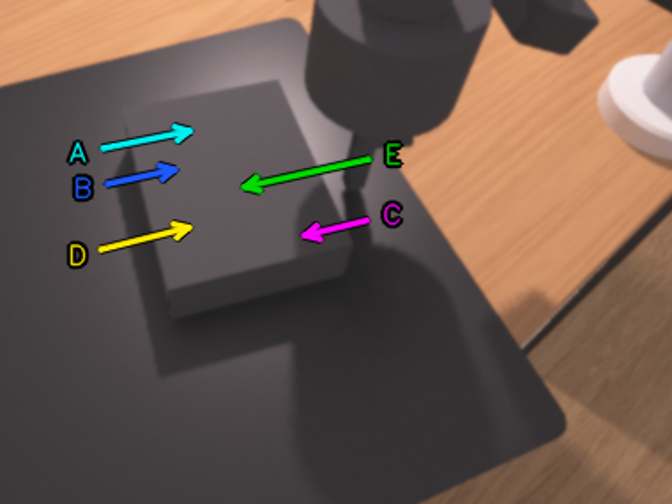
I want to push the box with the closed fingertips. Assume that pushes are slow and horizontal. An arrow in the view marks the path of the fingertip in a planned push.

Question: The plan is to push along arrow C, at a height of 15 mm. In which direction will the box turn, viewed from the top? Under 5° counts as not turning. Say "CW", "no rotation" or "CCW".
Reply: CW
